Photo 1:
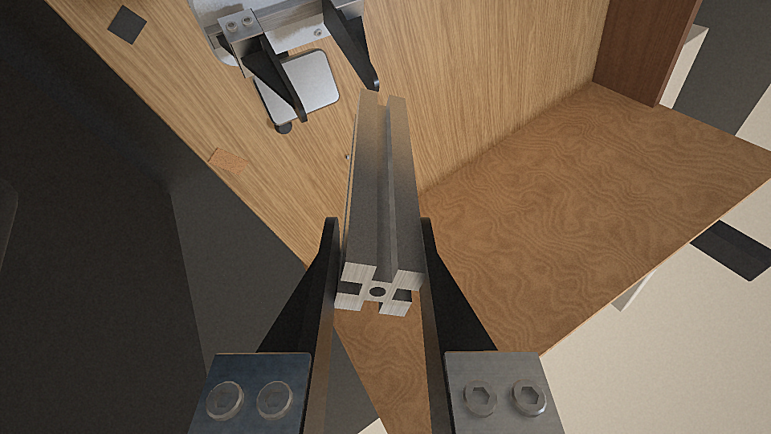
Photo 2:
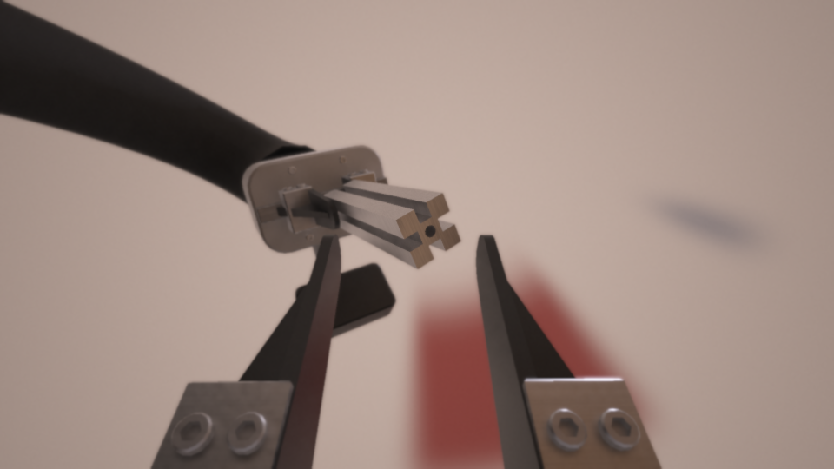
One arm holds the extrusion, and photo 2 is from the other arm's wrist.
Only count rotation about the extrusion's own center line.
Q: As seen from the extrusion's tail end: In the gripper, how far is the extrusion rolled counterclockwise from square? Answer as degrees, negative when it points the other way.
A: -13

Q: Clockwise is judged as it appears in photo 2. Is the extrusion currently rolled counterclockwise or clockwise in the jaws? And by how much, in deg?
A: Counterclockwise, 13°

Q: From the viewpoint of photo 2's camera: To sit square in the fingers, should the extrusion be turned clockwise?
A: Yes
